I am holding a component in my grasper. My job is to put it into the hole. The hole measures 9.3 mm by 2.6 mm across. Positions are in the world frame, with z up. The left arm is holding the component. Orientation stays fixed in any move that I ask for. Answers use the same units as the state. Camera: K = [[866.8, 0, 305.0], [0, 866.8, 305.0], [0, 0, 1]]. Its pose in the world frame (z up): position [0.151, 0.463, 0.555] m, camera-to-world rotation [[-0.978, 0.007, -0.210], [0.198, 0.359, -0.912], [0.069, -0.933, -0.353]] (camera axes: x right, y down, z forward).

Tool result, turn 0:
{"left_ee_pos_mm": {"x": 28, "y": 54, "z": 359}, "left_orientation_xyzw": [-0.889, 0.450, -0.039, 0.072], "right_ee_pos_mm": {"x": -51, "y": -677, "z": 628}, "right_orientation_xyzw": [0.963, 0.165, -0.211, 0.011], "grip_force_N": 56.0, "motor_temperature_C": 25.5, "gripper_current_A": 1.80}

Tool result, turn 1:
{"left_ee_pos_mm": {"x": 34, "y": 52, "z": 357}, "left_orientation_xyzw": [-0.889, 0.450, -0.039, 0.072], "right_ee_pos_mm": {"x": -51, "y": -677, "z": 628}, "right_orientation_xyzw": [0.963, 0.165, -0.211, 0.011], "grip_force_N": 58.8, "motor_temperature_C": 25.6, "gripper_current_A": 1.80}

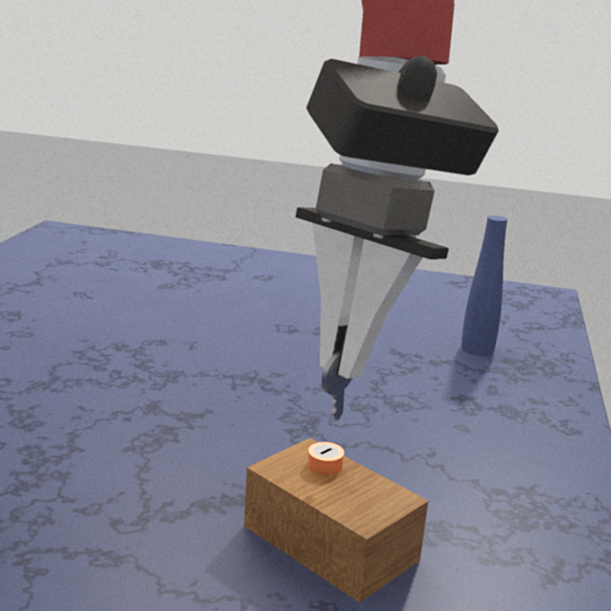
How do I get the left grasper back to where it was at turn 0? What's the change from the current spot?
{"x": -6, "y": 2, "z": 2}

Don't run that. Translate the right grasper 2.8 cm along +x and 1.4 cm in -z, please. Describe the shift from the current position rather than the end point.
{"x": 28, "y": 0, "z": -14}

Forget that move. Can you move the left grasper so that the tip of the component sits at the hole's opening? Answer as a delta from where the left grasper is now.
{"x": 4, "y": 0, "z": -20}
